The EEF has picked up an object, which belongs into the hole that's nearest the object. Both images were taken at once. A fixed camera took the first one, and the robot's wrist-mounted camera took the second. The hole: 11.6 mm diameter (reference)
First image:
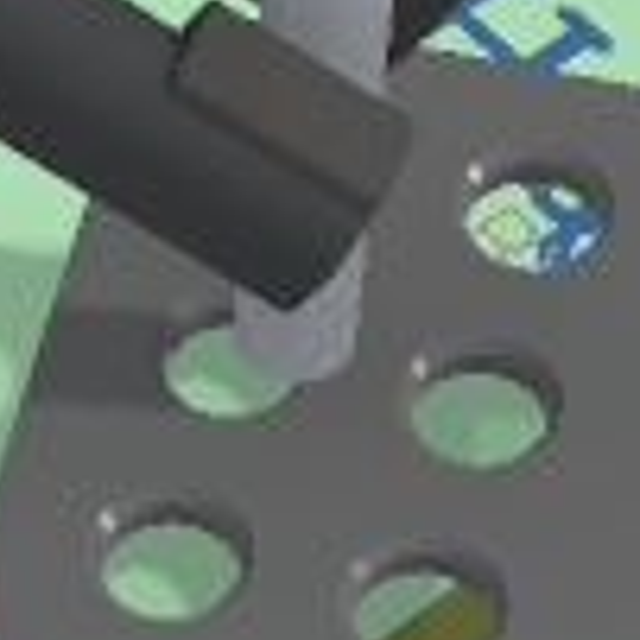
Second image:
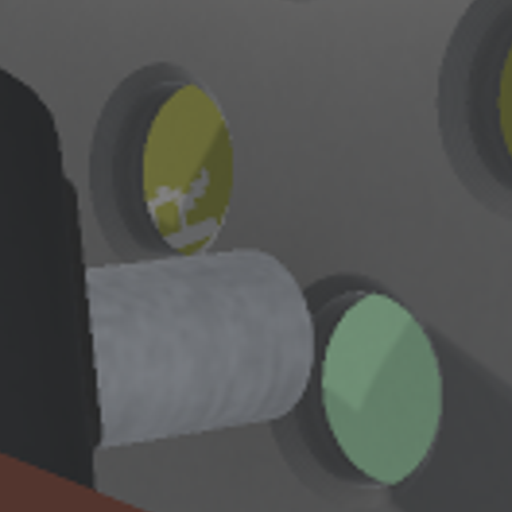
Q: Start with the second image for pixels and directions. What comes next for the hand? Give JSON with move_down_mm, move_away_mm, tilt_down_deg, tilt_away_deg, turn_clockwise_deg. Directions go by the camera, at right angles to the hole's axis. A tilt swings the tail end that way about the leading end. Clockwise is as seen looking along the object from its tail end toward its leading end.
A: {"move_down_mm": 3.7, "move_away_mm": -3.6, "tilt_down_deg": -4, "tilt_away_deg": -6, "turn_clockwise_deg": 0}
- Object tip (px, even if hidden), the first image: [292, 348]
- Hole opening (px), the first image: [232, 353]
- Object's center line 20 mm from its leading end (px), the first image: [310, 170]
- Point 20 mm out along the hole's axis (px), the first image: [233, 198]
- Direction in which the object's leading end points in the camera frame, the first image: [-0.04, 0.59, 0.80]
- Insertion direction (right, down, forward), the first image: [0.02, 0.50, 0.87]
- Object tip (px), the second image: [271, 332]
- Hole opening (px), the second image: [349, 391]
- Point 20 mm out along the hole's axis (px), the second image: [84, 411]
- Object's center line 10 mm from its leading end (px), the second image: [132, 352]
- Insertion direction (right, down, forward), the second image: [0.84, -0.03, 0.55]
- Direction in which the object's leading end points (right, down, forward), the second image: [0.88, -0.11, 0.46]
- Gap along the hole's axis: 2.3 mm
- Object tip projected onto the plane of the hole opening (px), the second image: [299, 331]
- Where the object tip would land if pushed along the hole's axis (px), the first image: [292, 365]
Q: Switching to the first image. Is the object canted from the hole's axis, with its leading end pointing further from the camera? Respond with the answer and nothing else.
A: No
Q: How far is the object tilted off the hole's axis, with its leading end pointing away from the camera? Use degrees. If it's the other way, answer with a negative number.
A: -7
